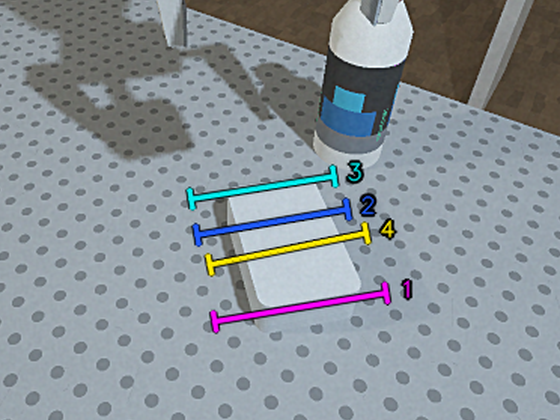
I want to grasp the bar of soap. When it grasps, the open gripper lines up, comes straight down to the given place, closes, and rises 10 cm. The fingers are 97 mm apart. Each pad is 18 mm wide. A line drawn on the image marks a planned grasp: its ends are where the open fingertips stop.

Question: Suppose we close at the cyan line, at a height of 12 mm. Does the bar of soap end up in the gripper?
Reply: No.
